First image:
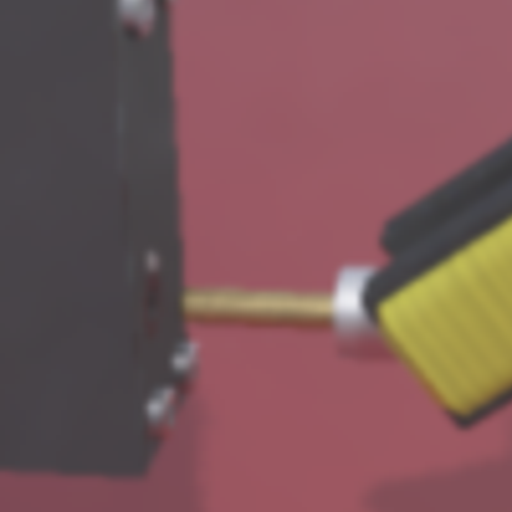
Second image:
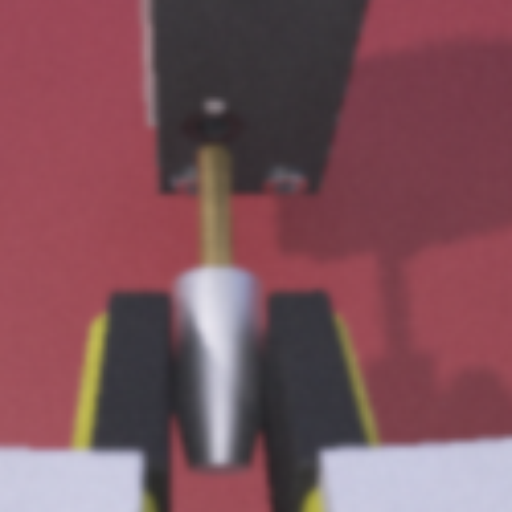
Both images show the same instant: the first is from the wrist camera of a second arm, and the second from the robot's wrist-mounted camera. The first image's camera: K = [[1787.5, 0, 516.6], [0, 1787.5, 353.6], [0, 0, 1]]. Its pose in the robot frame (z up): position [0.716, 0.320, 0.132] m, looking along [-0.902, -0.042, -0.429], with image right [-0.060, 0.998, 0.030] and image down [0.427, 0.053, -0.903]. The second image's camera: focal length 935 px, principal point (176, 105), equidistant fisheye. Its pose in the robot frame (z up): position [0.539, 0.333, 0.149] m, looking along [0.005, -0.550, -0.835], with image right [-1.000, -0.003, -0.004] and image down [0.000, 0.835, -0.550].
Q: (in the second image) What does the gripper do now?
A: It's lined up and straight, so push it straight in.
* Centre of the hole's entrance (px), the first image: (152, 303)
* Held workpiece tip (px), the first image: (182, 305)
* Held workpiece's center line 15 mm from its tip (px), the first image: (315, 312)
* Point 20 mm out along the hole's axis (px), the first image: (329, 313)
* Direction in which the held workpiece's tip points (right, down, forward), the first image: [-1.00, -0.05, 0.04]
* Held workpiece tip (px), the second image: (214, 150)
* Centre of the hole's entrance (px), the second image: (213, 127)
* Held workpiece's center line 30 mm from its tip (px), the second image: (218, 386)
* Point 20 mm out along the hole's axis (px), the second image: (215, 274)
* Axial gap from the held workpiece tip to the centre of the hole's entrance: 3.4 mm
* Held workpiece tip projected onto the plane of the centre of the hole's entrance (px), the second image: (213, 127)
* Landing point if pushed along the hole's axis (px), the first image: (152, 303)
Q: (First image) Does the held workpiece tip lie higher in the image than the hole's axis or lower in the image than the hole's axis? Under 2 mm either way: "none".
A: none
